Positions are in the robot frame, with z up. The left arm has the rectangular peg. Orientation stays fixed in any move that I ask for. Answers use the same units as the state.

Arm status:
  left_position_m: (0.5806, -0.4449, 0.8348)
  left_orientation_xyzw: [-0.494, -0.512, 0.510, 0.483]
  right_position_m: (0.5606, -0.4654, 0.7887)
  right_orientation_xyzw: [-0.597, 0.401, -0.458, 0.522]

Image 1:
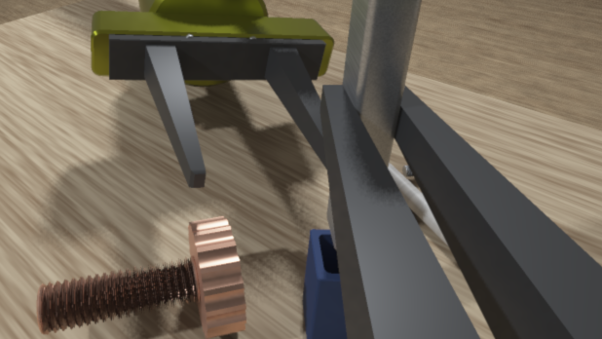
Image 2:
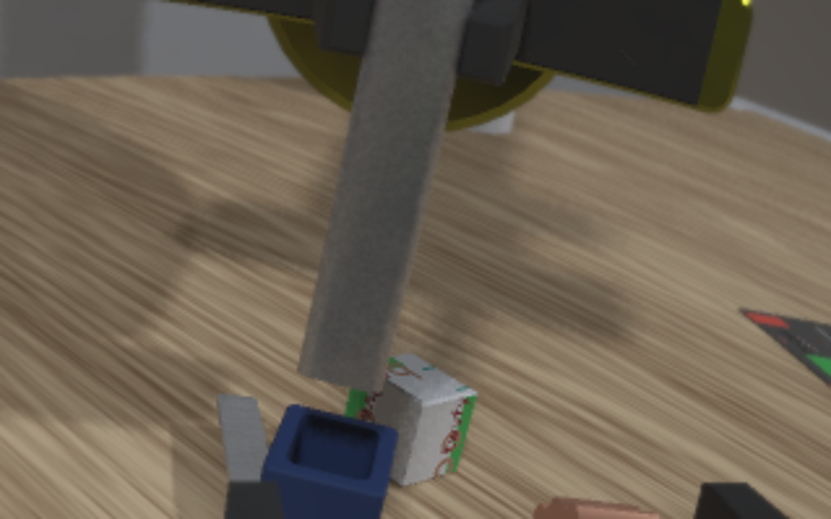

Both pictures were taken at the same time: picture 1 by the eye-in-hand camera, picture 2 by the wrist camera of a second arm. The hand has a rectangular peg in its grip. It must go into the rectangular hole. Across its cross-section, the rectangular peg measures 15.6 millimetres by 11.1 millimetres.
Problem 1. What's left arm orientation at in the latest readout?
[-0.494, -0.512, 0.510, 0.483]
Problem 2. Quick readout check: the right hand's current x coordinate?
0.5606
